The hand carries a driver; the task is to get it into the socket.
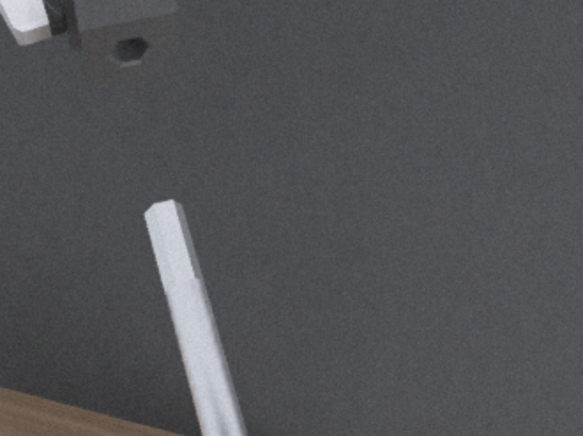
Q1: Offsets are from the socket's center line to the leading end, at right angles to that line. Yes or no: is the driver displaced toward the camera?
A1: Yes
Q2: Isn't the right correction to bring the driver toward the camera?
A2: No
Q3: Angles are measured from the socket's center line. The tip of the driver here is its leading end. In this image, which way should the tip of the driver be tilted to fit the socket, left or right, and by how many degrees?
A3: Right, 3.1 degrees
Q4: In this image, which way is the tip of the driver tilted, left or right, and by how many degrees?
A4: Left, 3.1 degrees
